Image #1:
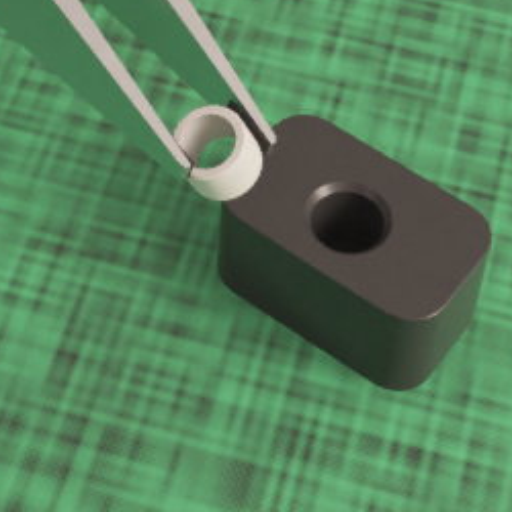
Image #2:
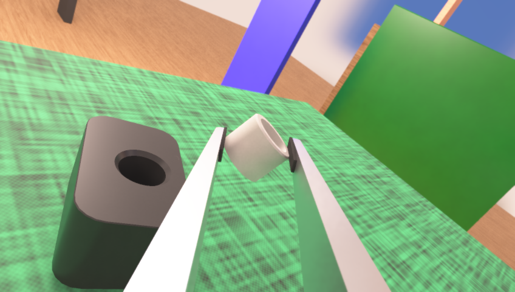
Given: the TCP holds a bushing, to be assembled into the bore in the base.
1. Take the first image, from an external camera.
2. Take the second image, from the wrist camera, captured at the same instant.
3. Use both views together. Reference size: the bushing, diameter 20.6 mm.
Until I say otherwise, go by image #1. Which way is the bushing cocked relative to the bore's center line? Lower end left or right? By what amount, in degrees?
17 deg right
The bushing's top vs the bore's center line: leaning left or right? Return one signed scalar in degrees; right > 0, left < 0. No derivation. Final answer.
-17
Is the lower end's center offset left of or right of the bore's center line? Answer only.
left
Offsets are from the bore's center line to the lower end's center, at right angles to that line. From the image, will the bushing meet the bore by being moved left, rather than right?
No
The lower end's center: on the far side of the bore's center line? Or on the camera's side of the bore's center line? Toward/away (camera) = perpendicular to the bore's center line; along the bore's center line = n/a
camera's side
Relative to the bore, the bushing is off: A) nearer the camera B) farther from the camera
A
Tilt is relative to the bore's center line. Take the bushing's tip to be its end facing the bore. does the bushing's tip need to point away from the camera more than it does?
no
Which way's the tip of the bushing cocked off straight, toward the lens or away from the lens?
Away
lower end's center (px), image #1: (224,163)
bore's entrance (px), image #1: (347,217)
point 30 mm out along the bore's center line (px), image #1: (358,151)
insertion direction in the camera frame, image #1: [-0.04, 0.71, 0.71]
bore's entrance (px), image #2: (144,166)
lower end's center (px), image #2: (241,159)
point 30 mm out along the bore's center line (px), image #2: (168,109)
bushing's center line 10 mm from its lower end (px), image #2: (261,144)
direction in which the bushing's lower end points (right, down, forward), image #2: [-0.78, 0.58, 0.25]
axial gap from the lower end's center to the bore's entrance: 30.7 mm
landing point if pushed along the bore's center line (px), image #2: (209,216)
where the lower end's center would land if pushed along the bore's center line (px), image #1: (219,231)
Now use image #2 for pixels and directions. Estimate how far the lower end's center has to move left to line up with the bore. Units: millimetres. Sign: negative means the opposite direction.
33.8
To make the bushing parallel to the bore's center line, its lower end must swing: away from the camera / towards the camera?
away
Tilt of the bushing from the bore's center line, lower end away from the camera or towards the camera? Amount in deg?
4 deg towards
